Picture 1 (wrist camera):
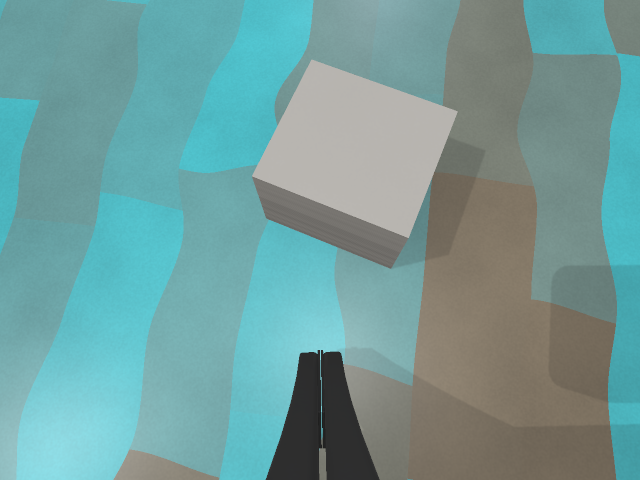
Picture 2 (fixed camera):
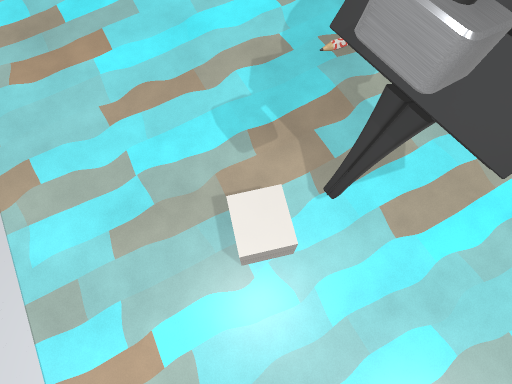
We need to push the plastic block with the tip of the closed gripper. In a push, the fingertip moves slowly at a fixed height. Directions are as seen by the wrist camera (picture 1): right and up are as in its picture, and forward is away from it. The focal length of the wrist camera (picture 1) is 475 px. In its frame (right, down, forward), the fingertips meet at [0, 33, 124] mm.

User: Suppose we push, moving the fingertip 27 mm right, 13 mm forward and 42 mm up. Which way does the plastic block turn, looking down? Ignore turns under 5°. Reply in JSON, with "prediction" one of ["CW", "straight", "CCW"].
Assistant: {"prediction": "CCW"}
